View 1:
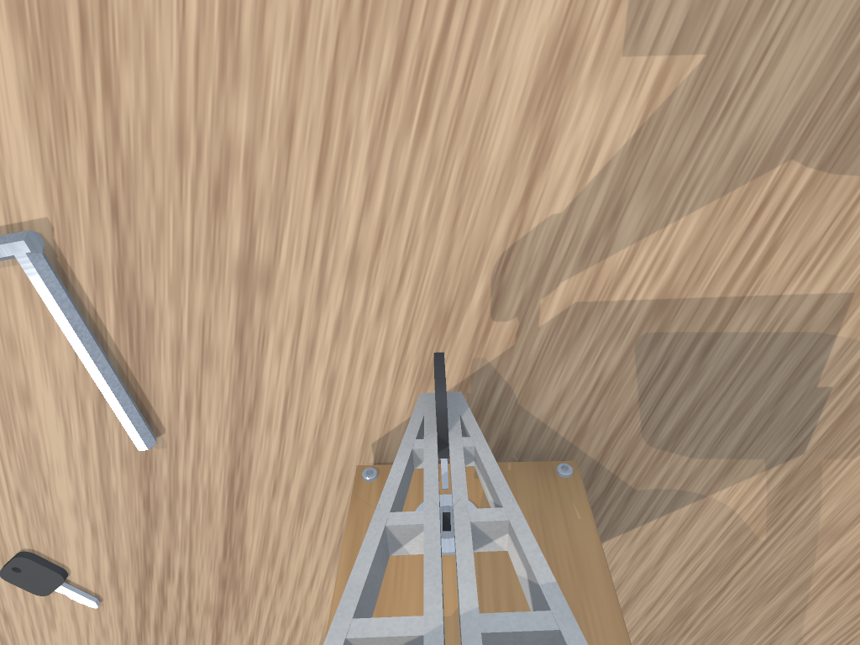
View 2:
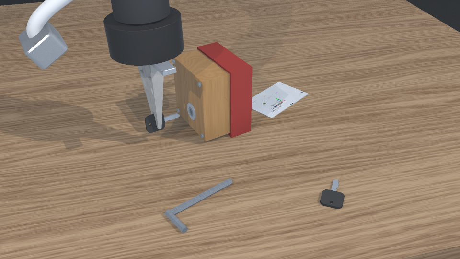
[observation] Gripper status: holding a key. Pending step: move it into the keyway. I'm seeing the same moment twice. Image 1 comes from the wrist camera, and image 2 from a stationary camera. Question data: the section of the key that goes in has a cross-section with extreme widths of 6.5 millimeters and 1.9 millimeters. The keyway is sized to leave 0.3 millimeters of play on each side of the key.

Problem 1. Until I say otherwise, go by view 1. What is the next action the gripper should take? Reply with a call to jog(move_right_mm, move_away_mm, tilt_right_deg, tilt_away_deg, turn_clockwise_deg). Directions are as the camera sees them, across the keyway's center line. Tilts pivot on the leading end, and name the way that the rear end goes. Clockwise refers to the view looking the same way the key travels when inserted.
jog(-0.1, 0.2, 0, 0, 2)

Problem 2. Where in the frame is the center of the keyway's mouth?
[446, 521]

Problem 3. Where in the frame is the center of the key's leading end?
[445, 487]

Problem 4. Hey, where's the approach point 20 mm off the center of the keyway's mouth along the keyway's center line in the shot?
[444, 476]

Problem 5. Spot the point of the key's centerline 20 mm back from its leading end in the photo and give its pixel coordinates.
[442, 437]

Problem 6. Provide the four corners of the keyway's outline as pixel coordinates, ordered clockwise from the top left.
[442, 512], [450, 512], [450, 531], [442, 531]

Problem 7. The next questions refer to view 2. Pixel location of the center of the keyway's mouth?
[190, 111]

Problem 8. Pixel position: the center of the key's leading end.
[179, 115]

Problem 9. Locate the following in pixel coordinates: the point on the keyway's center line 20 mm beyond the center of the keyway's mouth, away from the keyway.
[176, 116]

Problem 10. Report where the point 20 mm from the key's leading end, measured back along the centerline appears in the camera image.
[164, 119]

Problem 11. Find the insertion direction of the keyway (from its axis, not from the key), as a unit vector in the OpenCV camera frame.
[0.86, -0.30, 0.42]

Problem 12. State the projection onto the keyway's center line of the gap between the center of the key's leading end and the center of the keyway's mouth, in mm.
15.8

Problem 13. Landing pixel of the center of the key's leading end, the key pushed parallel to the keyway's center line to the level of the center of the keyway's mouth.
[190, 111]

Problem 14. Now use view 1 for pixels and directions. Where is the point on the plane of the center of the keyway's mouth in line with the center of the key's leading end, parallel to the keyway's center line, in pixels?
[447, 522]
